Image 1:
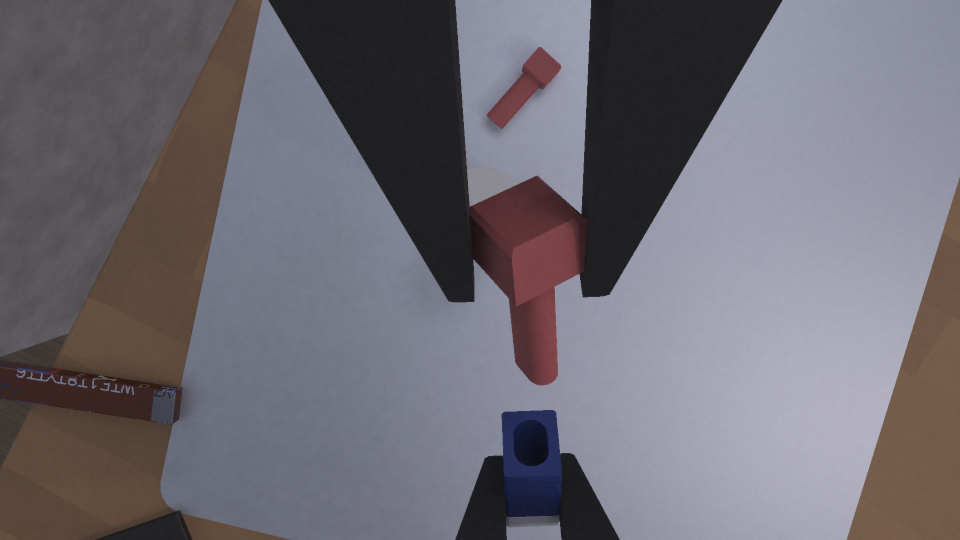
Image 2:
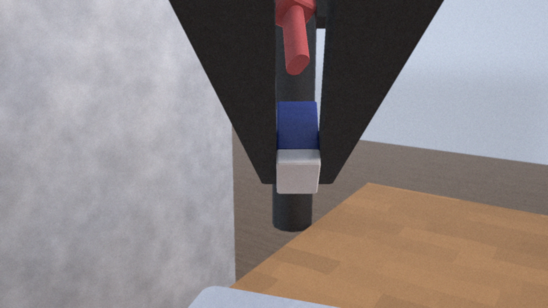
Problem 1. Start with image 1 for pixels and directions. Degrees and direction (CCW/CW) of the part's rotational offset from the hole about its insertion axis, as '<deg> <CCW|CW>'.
30 CCW
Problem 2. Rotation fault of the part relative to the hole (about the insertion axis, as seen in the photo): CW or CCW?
CCW
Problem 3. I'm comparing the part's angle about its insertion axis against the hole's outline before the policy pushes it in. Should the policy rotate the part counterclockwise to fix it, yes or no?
No.
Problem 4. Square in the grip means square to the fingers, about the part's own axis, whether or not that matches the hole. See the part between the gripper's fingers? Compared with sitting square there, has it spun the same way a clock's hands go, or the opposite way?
It has spun the opposite way to a clock's hands, by 30°.
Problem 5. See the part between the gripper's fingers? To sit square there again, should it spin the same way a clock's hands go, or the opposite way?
It should spin the same way as a clock's hands, by 30°.
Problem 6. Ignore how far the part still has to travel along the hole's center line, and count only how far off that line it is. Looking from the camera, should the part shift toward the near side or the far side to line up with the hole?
Near side
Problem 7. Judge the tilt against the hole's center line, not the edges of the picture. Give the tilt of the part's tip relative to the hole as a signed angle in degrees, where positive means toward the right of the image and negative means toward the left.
+3°
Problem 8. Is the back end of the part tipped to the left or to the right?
left
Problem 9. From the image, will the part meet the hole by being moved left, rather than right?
Yes
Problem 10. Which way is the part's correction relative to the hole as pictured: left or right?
Left
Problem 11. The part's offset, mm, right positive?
1.1 mm
